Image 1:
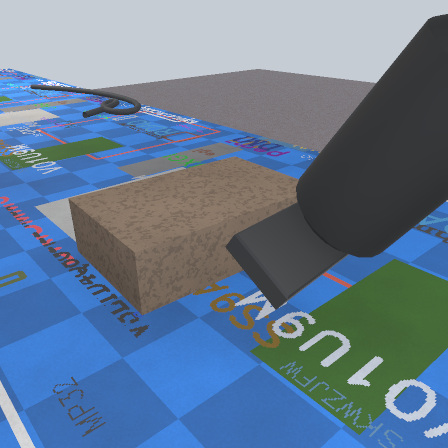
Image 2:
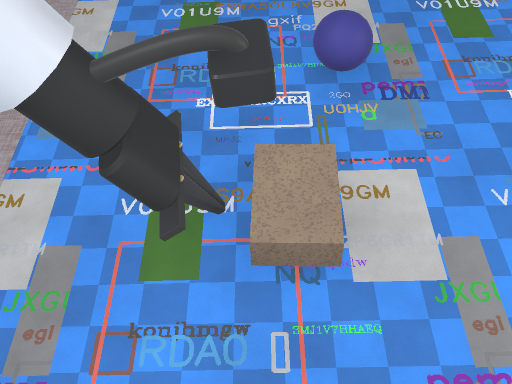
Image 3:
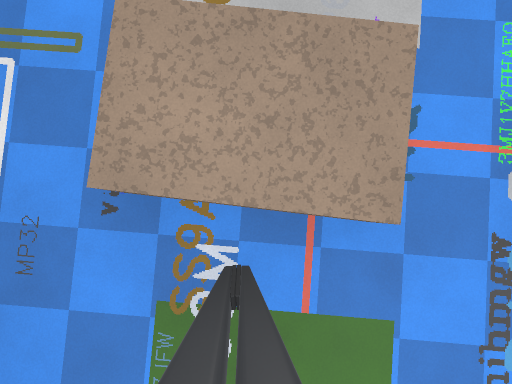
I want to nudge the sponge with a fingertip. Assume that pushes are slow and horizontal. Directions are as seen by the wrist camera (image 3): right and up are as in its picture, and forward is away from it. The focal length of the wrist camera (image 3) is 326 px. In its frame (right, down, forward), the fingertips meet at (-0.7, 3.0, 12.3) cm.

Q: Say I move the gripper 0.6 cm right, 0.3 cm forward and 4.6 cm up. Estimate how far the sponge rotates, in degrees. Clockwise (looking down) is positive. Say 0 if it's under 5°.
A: 0

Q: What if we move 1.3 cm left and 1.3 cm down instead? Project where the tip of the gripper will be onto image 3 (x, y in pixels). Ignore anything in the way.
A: (203, 305)
